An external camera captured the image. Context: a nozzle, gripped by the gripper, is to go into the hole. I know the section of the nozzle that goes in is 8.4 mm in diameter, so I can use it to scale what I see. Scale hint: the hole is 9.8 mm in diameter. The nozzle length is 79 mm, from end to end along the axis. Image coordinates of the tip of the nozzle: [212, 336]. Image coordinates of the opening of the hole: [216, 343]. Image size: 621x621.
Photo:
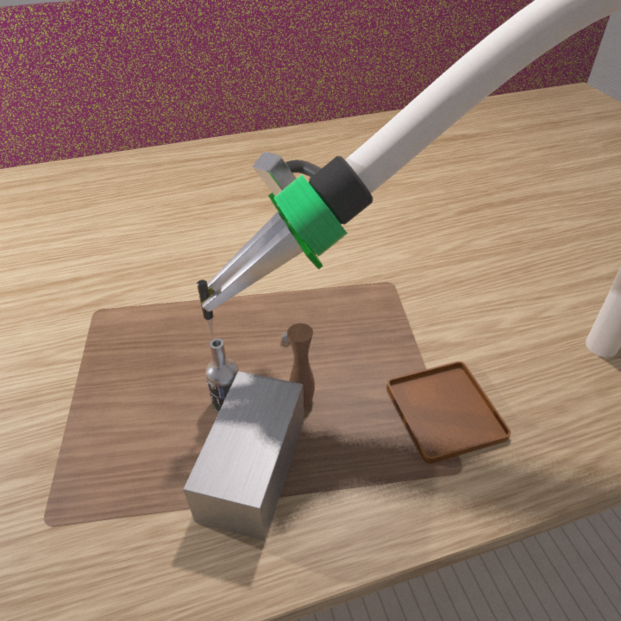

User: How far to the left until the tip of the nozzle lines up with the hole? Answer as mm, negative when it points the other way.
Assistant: -3
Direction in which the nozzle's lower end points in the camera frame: [0.02, 0.73, 0.68]
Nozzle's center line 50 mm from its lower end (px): [206, 303]
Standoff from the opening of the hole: 13 mm
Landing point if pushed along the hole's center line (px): [214, 344]
